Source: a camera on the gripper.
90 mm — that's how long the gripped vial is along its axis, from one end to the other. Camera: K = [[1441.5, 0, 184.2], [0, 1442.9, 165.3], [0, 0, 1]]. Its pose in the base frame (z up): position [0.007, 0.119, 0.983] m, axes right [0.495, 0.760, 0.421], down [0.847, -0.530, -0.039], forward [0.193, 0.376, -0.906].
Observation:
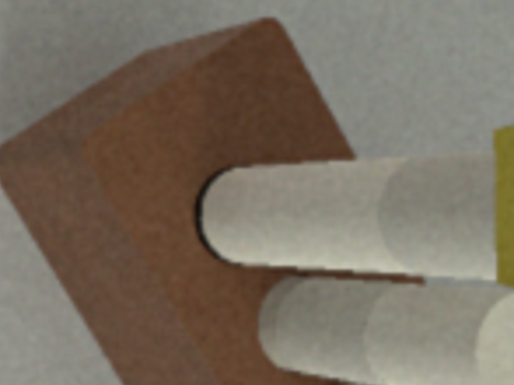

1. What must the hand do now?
It's lined up and straight, so push it straight in.
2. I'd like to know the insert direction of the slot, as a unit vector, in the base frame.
[0.00, 0.00, -1.00]
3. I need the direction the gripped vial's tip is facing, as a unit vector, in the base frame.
[-0.01, 0.00, -1.00]
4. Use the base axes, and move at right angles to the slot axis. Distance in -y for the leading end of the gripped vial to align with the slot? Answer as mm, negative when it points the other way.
0
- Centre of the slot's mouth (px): (238, 215)
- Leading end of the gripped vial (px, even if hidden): (241, 215)
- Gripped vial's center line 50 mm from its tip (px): (457, 215)
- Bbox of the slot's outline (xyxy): [193, 165, 282, 265]
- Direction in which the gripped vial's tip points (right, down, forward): [-0.42, 0.03, 0.91]
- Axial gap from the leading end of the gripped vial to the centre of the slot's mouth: 1 mm
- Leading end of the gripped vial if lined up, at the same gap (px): (241, 215)
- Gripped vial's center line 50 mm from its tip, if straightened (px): (457, 211)
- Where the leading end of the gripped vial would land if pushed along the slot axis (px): (238, 215)
